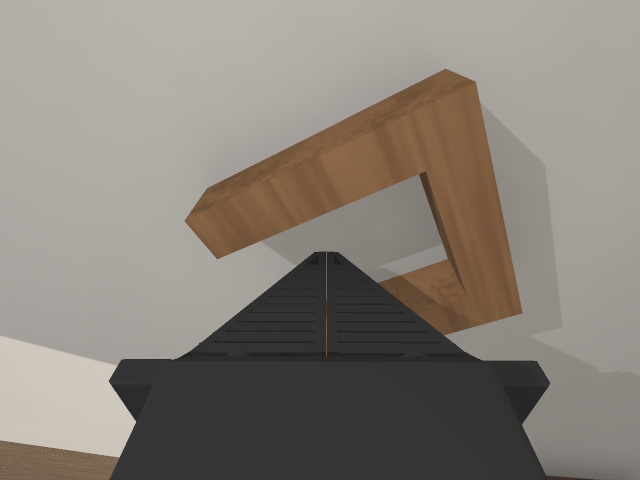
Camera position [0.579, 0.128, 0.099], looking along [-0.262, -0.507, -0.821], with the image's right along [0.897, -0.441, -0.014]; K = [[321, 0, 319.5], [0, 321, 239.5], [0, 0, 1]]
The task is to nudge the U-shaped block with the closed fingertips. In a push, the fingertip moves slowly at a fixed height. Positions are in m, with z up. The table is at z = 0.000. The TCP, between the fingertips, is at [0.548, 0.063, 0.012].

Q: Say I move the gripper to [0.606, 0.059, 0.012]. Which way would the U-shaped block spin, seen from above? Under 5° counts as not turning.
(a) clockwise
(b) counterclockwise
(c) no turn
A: c

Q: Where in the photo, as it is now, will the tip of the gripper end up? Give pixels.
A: [498, 210]

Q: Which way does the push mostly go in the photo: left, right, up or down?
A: right

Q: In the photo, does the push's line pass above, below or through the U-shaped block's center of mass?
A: Through it

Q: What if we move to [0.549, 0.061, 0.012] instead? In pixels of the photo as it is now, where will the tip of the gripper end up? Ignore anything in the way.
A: [329, 268]

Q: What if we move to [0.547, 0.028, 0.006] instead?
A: [358, 314]

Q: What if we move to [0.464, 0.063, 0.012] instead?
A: [144, 332]
